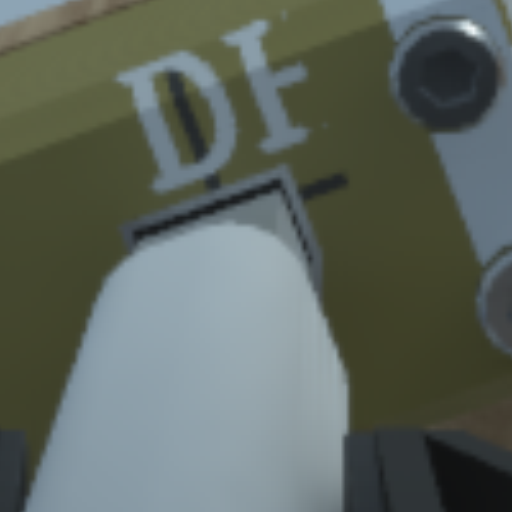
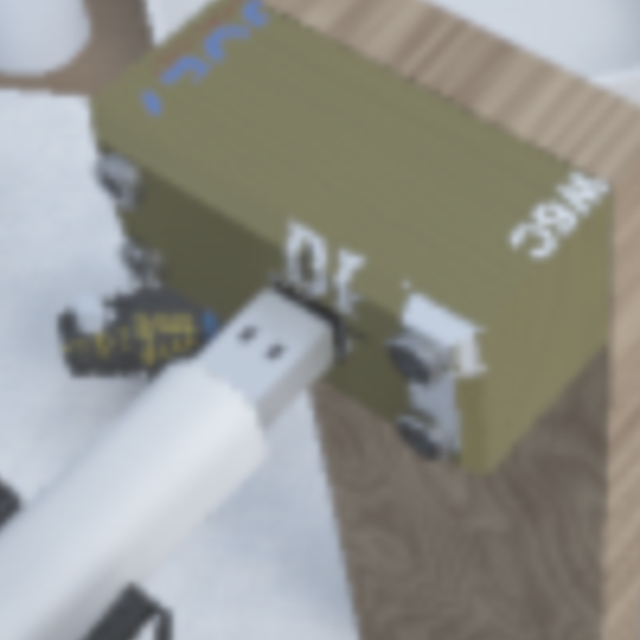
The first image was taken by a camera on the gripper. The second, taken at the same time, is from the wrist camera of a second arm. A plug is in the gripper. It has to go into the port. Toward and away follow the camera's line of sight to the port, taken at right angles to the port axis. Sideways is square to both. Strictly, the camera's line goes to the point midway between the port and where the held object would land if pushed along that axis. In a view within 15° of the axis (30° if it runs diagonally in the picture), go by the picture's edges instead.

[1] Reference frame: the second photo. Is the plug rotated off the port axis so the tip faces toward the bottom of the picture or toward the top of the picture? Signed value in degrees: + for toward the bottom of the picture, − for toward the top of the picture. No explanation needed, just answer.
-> 0
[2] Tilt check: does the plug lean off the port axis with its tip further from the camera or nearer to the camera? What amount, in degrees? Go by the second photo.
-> 0°
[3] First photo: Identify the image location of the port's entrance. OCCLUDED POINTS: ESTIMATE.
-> (232, 272)
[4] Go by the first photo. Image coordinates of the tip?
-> (234, 278)
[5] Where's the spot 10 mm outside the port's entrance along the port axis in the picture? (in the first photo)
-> (223, 335)
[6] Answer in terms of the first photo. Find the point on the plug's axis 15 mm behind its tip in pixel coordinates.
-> (218, 378)
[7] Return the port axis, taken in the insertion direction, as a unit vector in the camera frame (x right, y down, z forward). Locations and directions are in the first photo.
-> [0.06, -0.06, 1.00]
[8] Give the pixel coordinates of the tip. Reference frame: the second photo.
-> (305, 329)
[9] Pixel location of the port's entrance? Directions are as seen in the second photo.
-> (311, 321)
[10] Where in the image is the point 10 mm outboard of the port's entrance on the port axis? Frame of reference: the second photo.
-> (243, 388)
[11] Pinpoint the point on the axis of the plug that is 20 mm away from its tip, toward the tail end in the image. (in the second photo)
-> (165, 466)
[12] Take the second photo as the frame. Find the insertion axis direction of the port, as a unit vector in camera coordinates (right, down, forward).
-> [0.60, -0.66, 0.46]
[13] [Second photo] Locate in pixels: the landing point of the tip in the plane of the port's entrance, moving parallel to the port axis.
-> (311, 322)
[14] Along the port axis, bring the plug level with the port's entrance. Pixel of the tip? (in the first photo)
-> (234, 272)
